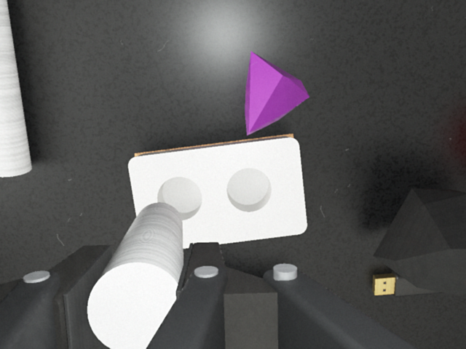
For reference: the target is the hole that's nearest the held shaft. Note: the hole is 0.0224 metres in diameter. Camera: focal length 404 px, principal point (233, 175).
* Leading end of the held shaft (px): (159, 225)
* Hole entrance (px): (179, 198)
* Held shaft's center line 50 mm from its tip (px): (149, 262)
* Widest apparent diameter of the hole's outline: 45 px
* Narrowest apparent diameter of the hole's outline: 44 px
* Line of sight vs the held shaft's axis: 12°
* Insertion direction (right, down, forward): [-0.01, -0.15, 0.99]
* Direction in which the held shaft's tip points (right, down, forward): [-0.13, -0.08, 0.99]
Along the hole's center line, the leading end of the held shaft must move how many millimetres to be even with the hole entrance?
Can't tell exactly from nearly end-on: probably 35 to 56 mm. A side view would settle it.
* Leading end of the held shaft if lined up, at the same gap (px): (167, 219)
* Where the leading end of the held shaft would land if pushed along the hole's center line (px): (172, 204)
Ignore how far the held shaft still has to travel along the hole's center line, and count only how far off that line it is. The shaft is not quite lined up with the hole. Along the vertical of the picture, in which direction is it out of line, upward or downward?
Downward
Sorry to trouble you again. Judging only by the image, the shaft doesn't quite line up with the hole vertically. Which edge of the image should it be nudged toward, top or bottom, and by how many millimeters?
Top, 3 mm
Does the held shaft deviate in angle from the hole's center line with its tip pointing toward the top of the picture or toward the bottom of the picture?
Down
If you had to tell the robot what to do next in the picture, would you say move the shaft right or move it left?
I'd say move it right.
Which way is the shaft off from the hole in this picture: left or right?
left
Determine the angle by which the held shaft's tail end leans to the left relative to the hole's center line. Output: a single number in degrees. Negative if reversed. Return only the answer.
-7
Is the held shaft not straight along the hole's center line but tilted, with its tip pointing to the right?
No
